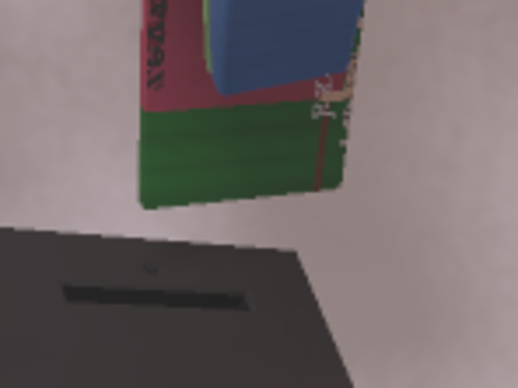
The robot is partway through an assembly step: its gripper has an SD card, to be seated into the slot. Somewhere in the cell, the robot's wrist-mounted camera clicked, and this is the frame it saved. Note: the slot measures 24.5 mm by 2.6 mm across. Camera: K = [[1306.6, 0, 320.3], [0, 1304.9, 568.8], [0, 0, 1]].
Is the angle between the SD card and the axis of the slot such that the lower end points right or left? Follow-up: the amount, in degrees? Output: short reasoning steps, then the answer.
Lower end at (242, 195)
10 mm back along its center line: (248, 111)
If it were straight, that would be at (276, 127)
The difference has a component of 33.0 px left
At about 9.4 px/mm, that's 33.0 / 9.4 = 3.5 mm
Its tail end leans asin(3.5 / 10) = 20° that way, so its lower end points right
So: 20 deg right
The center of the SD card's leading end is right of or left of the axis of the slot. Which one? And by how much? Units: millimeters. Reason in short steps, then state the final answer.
Lower end at (242, 195), slot at (161, 295)
Gap along the axis ≈ 17.1 mm
Pushed straight in, it lands at (190, 298)
Its miss has a component of 27.2 px right
Scale that way ≈ 8.3 px/mm
Offset = 27.2 / 8.3 = 3.3 mm
So: 3.3 mm right
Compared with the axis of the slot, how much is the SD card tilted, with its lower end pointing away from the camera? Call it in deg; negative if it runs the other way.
-7
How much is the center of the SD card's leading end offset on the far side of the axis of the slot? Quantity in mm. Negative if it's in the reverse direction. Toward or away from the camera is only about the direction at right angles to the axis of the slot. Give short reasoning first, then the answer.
Lower end at (242, 195), slot at (161, 295)
Gap along the axis ≈ 17.1 mm
Pushed straight in, it lands at (190, 298)
Its miss has a component of 11.4 px farther from the camera
Scale that way ≈ 5.38 px/mm
Offset = 11.4 / 5.38 = 2.1 mm
So: 2.1
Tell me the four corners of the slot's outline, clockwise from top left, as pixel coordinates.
(63, 282), (245, 292), (252, 308), (68, 298)
